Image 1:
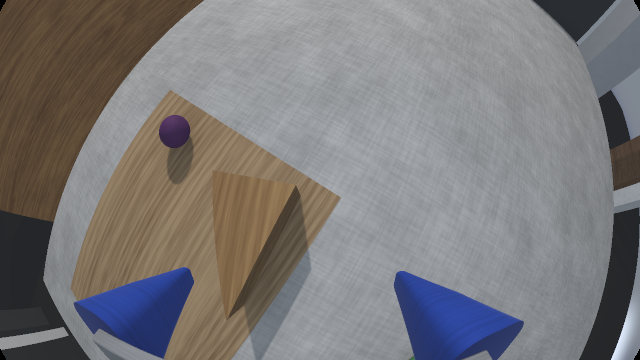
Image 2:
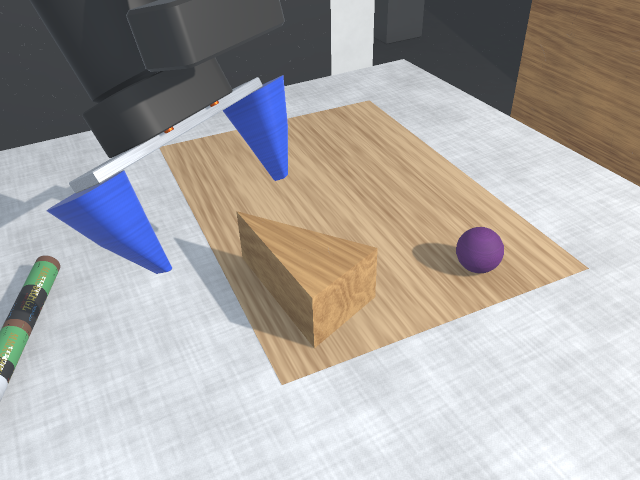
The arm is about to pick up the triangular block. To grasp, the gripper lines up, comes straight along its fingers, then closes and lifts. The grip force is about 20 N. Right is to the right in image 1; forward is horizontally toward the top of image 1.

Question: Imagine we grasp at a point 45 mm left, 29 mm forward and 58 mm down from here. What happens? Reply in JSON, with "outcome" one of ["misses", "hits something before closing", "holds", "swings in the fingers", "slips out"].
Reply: {"outcome": "holds"}
